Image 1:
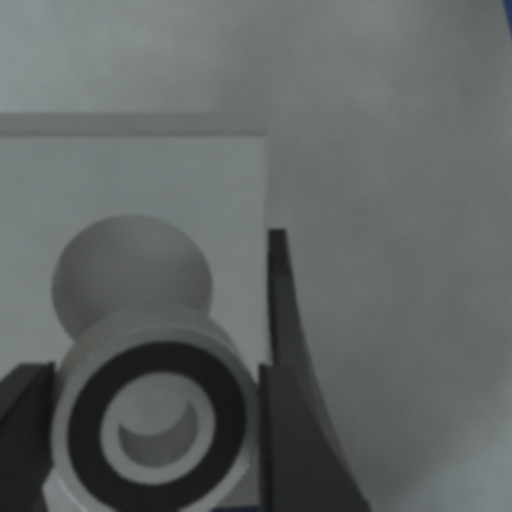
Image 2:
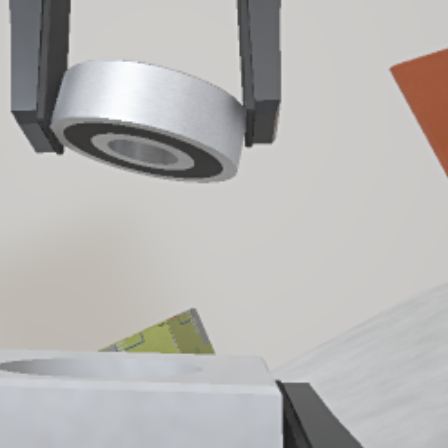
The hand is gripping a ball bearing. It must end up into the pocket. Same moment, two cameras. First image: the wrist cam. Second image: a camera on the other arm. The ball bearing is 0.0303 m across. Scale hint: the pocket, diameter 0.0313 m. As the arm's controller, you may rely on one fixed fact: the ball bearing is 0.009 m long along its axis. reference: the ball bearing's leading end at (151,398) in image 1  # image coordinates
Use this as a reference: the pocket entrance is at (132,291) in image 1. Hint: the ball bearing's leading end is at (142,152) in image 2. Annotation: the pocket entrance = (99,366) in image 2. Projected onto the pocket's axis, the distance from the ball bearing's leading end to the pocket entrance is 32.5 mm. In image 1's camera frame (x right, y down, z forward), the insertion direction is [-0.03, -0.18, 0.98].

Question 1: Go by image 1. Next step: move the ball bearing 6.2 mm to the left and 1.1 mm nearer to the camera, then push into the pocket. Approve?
No. Tilt the ball bearing's tail end 10 degrees to the left and 8 degrees further from the camera, pivoting on its leading end. Then make that move, and slide it straight in.
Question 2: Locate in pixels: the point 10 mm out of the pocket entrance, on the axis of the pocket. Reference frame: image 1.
(127,316)
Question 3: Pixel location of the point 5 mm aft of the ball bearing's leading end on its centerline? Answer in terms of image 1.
(155,414)
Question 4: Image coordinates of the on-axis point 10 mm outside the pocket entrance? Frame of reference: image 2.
(102,298)
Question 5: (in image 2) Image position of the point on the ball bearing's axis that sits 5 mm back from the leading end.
(149,123)
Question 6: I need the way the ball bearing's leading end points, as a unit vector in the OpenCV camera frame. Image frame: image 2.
[-0.22, 0.92, -0.32]
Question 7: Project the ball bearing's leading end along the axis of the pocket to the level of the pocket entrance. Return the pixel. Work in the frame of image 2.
(136,369)
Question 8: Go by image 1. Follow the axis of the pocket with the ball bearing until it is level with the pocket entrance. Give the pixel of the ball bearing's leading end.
(163,301)
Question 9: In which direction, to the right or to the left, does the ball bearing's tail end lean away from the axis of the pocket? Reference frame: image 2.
right
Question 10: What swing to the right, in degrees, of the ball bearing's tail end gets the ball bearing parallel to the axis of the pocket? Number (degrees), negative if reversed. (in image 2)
-12
